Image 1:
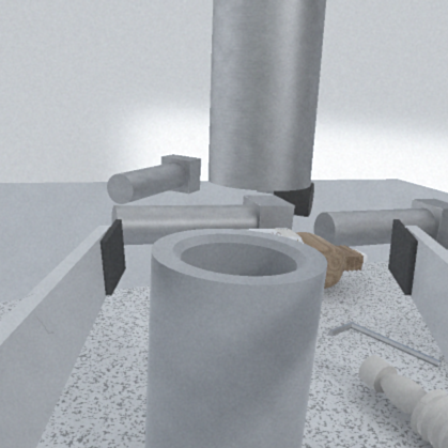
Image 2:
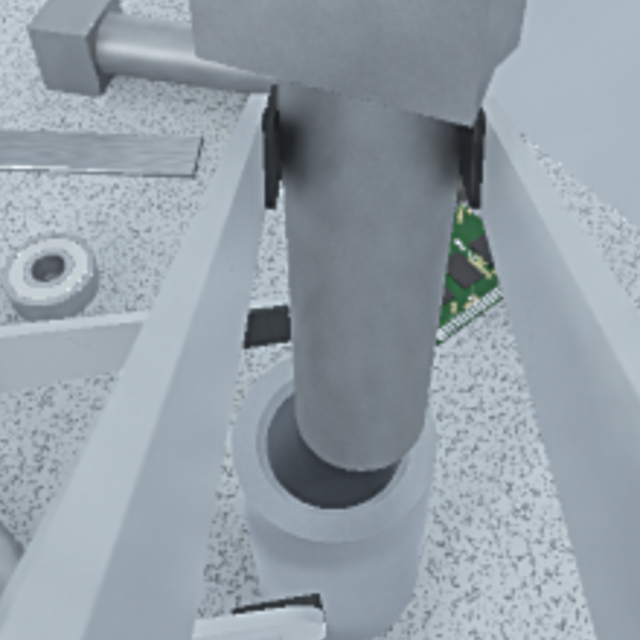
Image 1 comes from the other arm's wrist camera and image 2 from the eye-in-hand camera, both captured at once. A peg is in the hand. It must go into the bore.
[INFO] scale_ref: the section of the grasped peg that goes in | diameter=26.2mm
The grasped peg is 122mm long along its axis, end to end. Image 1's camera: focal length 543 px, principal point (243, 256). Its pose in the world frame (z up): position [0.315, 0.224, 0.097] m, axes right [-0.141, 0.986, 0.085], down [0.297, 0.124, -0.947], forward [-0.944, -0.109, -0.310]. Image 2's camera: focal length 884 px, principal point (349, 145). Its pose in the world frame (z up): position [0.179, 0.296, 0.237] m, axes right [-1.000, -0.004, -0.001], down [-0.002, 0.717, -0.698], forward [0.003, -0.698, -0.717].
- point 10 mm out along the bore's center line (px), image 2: (333, 414)
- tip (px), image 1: (259, 181)
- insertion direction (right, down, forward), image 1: [-0.08, 0.95, 0.31]

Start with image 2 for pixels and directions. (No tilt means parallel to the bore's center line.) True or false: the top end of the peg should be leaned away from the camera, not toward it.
False

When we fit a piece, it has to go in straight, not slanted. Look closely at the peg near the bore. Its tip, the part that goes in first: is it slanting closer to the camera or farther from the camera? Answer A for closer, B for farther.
A
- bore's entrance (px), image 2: (334, 436)
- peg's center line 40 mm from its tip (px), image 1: (268, 11)
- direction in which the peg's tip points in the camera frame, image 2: [-0.01, 0.72, 0.69]
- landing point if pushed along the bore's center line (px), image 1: (252, 247)
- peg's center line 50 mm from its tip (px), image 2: (367, 249)
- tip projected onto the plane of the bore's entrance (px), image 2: (359, 448)

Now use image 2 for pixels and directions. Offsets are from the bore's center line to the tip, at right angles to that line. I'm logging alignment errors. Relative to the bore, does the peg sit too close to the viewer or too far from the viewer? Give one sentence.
It sits too close to the viewer.

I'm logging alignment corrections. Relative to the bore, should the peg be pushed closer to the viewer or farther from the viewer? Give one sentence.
It should be pushed farther from the viewer.
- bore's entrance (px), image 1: (239, 252)
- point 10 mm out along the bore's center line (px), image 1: (243, 214)
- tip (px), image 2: (360, 408)

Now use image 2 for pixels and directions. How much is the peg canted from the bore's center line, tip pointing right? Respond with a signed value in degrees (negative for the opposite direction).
-1
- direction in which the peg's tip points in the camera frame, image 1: [-0.05, 0.95, 0.29]
